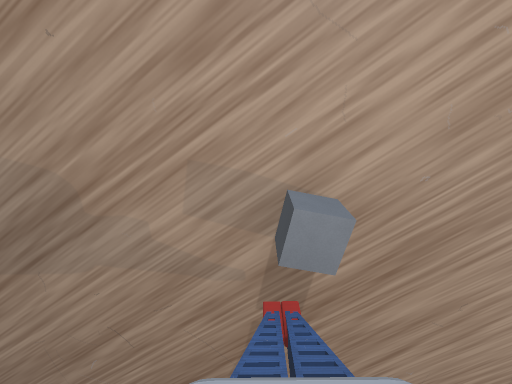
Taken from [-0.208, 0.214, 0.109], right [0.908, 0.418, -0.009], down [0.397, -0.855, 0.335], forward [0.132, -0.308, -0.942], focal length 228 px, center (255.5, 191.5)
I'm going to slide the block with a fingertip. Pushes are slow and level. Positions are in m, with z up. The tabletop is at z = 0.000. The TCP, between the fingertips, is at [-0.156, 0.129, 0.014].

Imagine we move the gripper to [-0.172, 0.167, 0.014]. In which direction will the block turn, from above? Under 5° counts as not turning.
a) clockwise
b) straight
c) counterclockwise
a

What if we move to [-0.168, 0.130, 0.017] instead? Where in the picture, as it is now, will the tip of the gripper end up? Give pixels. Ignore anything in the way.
[260, 302]
